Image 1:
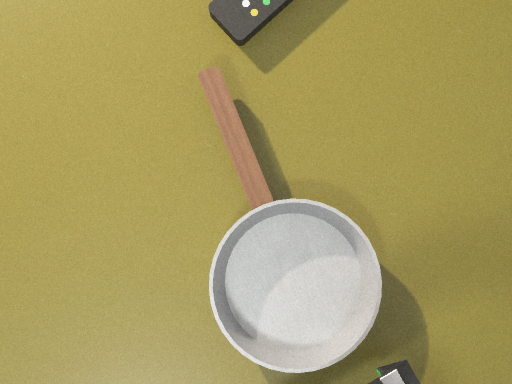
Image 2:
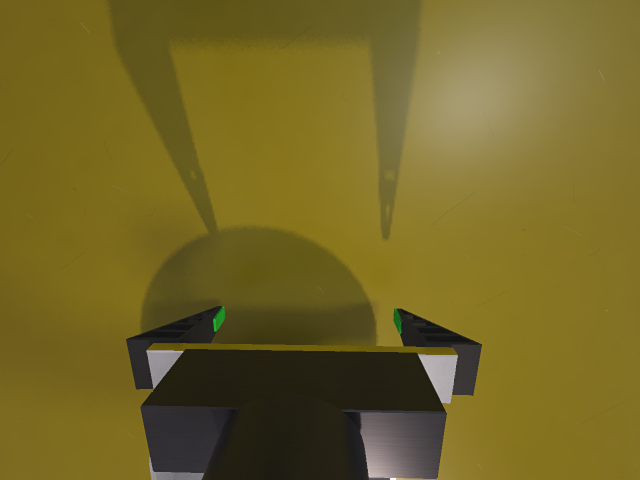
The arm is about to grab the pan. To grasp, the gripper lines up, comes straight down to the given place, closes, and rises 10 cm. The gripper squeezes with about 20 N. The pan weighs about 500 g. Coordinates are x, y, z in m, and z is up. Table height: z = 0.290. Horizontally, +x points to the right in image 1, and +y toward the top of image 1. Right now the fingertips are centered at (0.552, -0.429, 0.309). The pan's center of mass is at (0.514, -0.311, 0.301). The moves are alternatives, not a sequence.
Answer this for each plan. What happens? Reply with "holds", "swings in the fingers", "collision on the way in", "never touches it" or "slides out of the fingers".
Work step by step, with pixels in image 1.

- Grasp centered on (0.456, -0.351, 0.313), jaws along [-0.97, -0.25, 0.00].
Open fingertips: (175, 329) and (279, 302)
Their height above the table: 0.023 m
Way in: clear.
The fingers overlap it by 0.011 m from their tips.
Width at the pads: 0.007 m
Once gripped, the pads press on it about 15° from head-on.
Weight: about 500 g
Center of mass: (289, 271), 0.077 m horizontally from the middle of where it's gripped
That's more twist than the pads can resist.
Answer: swings in the fingers

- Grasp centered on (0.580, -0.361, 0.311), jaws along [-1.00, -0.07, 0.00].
Open fingertips: (307, 329) and (414, 322)
Their height above the table: 0.021 m
Way in: clear.
The fingers overlap it by 0.014 m from their tips.
Width at the pads: 0.015 m
Once gripped, the pads press on it about 30° from head-on.
Weight: about 500 g
Center of mass: (289, 271), 0.085 m horizontally from the middle of where it's gripped
That's more twist than the pads can resist.
Answer: swings in the fingers
